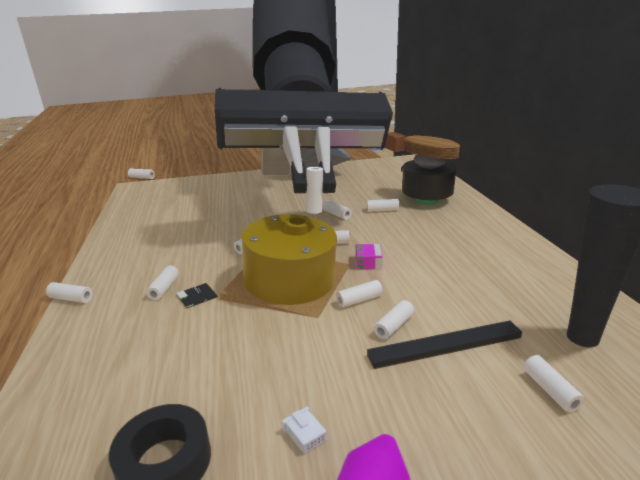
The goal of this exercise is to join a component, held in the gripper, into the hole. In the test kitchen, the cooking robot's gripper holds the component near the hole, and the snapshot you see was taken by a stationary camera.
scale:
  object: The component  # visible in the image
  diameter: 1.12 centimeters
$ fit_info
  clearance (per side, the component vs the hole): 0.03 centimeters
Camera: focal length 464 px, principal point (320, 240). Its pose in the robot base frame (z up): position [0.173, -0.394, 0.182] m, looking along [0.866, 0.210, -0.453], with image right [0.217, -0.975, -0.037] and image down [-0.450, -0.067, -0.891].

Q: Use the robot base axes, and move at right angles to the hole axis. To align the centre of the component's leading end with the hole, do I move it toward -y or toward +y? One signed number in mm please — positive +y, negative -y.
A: 11.1

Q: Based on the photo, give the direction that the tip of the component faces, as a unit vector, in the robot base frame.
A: [-0.13, 0.04, -0.99]

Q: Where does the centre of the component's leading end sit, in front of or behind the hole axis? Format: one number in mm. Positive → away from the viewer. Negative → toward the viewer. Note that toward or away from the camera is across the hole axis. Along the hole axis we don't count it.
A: 0.5

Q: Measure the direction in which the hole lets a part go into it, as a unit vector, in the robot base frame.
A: [0.01, 0.08, -1.00]

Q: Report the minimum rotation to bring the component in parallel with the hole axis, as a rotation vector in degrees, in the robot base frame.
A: [3, -8, -1]

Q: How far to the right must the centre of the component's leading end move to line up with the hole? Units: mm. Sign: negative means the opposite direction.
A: -11.5

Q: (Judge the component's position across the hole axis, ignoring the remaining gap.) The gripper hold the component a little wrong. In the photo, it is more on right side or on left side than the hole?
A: Right side

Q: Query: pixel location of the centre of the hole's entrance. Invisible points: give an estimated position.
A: (297, 221)

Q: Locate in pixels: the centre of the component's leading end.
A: (313, 211)

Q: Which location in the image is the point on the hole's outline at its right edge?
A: (305, 221)

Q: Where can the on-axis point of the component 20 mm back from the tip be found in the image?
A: (314, 183)

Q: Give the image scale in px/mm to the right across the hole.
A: 1.4

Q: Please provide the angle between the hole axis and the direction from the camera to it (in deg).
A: 64

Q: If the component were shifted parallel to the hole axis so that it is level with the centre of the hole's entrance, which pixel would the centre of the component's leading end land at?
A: (313, 221)

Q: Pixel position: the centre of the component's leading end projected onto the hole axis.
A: (297, 210)

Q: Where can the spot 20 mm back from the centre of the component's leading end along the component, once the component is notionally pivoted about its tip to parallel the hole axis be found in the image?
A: (314, 184)
